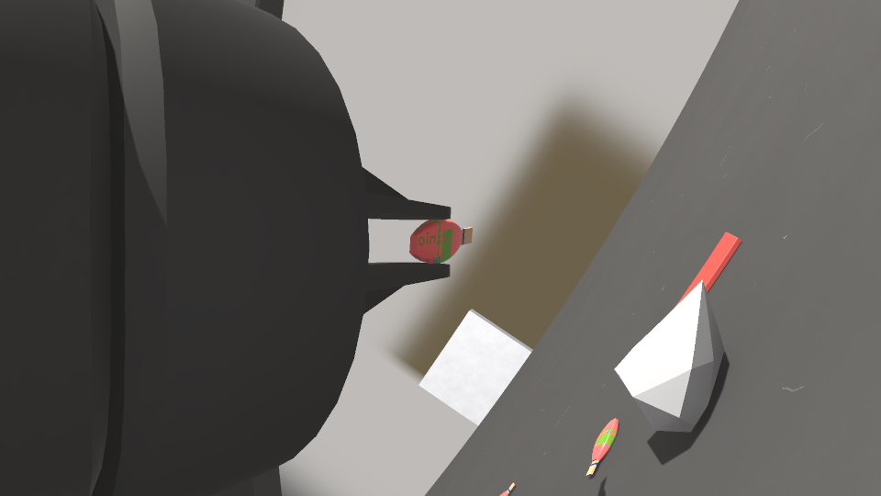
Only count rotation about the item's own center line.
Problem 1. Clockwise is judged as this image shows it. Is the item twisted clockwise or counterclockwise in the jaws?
Clockwise
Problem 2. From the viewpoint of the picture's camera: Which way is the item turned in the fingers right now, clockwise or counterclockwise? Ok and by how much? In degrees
Clockwise, 7 degrees
